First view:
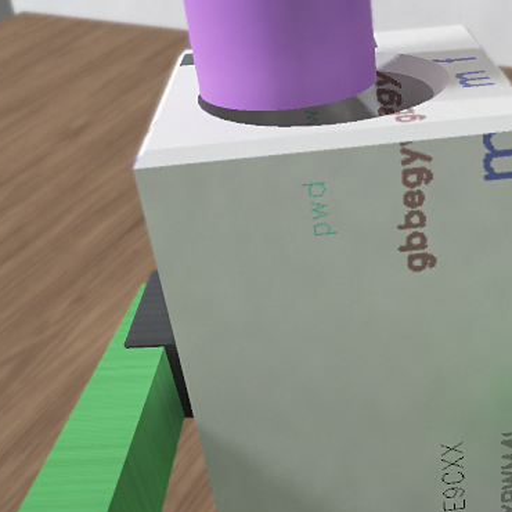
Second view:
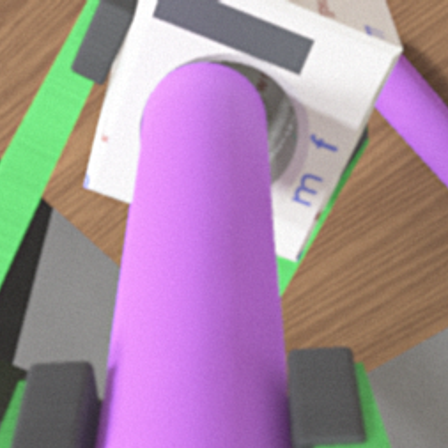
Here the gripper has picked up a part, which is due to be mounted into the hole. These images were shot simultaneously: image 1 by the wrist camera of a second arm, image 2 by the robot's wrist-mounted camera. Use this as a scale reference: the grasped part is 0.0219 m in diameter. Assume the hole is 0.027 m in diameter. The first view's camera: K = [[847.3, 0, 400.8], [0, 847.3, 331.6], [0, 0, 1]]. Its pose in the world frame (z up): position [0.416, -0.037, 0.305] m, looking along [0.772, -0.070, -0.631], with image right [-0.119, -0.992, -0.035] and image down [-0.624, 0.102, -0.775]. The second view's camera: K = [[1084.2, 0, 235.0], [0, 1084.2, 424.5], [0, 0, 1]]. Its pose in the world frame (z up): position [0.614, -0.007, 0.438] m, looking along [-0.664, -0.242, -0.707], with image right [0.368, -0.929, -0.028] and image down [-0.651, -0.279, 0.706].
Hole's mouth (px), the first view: [324, 84]
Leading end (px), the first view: [289, 82]
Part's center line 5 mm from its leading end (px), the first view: [283, 41]
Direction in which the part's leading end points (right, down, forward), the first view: [0.06, 0.84, 0.53]
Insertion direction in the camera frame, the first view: [0.06, 0.84, 0.54]
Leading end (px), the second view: [204, 123]
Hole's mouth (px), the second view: [224, 138]
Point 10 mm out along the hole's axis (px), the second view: [224, 162]
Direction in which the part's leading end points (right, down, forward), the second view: [-0.01, -0.62, 0.79]
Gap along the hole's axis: 0.2 mm
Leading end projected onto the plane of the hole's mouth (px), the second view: [204, 123]
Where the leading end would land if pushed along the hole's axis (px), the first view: [289, 84]
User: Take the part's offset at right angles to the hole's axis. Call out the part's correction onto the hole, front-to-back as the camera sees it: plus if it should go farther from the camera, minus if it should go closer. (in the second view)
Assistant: +2.8 mm
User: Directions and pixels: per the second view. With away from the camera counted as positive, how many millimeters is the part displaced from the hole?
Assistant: -2.8 mm
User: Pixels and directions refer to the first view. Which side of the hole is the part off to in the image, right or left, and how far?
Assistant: Left, 4.3 mm
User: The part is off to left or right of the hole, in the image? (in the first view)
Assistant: Left
